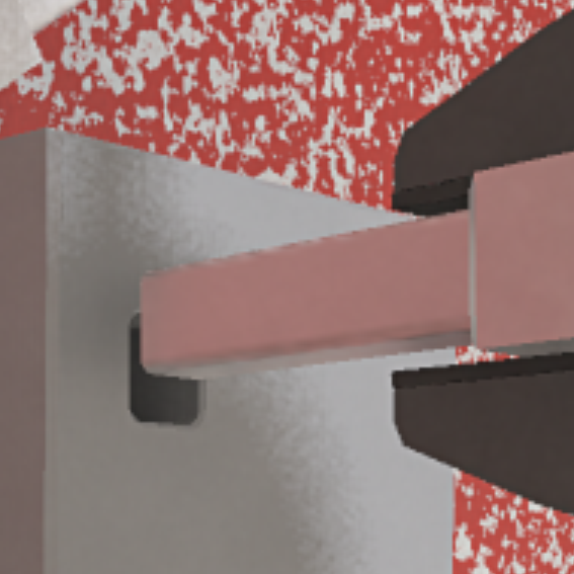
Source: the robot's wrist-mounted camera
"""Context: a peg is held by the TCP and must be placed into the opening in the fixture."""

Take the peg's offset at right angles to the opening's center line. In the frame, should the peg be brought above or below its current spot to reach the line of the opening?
Below

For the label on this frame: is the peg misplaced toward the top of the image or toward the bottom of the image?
Top

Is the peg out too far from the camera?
No

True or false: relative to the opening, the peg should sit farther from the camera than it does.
True

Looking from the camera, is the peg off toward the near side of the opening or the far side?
Near side
